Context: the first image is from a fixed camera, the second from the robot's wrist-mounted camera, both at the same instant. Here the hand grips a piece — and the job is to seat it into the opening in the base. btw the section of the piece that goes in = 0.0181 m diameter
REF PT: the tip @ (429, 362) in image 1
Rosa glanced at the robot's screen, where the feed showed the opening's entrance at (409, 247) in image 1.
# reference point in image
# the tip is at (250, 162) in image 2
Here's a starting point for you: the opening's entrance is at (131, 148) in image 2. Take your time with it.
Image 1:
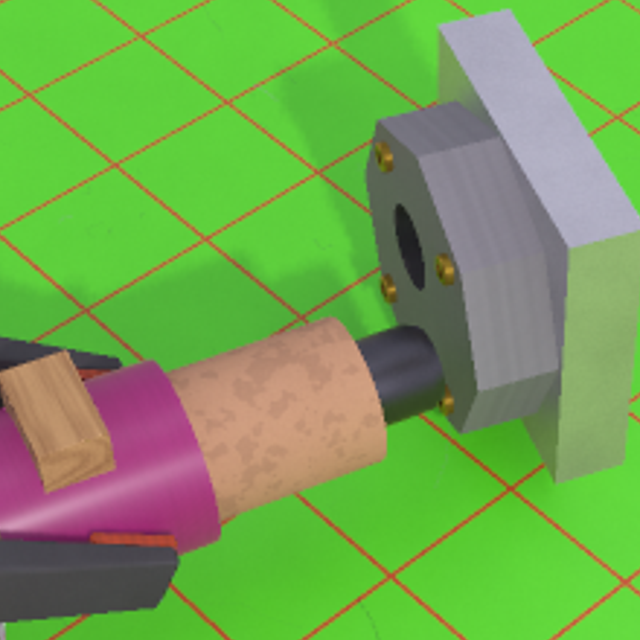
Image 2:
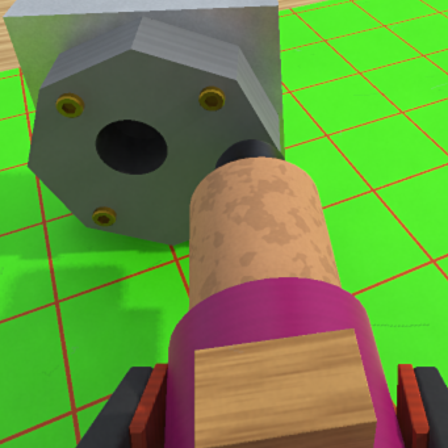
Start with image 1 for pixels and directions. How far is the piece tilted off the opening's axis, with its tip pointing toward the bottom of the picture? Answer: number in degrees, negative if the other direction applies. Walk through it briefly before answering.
Tip at (429, 362)
50 mm back along its center line: (191, 447)
If it were straight, that would be at (183, 430)
The difference has a component of 18.2 px toward the bottom of the picture
At about 5.25 px/mm, that's 18.2 / 5.25 = 3.5 mm
Its back end leans asin(3.5 / 50) = 4° that way, so its tip points toward the top of the picture
=> -4

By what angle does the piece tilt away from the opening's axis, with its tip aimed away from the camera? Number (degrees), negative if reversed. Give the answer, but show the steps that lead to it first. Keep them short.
If it were straight, the piece would be seen about 77° from end-on
It's seen about 74° from end-on
Its back end leans 77 - 74 = 3° nearer to the camera, so its tip points further from the camera
=> 3

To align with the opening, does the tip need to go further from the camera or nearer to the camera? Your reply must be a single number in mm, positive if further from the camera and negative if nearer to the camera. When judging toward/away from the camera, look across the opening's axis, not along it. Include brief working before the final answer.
Image 1: tip at (429, 362), opening at (409, 247)
Image 2: tip at (250, 162), opening at (131, 148)
Let g be the gap along the axis, d the offset away from image 1's camera, and s the offset downward in image 1
s ≈ 23.6 mm
In image 1 it looks 2.2 mm out along the axis: 0.97 g + 0.24 d - 0.01 s = 2.2
In image 2 it looks -3.7 mm out along the axis: 0.64 g + 0.72 d + 0.26 s = -3.7
Solving: g = 7.6 mm, d = -20.4 mm
=> 20.4

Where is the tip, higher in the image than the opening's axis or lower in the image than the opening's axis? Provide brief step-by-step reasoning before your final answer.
Tip at (429, 362), opening at (409, 247)
Gap along the axis ≈ 7.4 mm
Pushed straight in, it lands at (463, 353)
Its miss has a component of 116.4 px toward the bottom of the picture
Scale that way ≈ 4.94 px/mm
Offset = 116.4 / 4.94 = 23.6 mm
=> lower
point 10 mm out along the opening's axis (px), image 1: (363, 258)
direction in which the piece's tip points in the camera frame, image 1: [0.88, -0.34, 0.34]
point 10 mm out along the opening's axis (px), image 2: (124, 173)
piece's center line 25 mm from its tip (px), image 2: (258, 235)
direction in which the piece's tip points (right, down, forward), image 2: [-0.15, -0.59, 0.79]
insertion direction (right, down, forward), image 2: [-0.06, -0.59, 0.80]
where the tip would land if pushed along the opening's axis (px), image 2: (250, 144)

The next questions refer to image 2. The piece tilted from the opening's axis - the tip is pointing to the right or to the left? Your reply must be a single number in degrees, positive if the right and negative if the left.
-5

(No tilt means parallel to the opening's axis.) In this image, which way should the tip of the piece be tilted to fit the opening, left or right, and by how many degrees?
Right, 5 degrees
